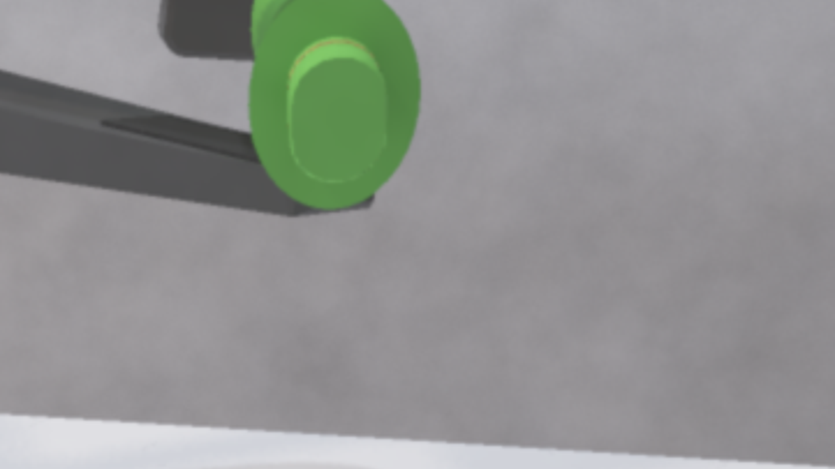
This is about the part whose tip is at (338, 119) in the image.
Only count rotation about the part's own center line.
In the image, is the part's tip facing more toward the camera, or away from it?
Toward
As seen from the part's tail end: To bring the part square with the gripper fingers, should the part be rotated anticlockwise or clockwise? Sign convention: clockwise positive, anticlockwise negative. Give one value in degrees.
-8
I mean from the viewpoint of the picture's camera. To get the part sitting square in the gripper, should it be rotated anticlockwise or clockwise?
Clockwise
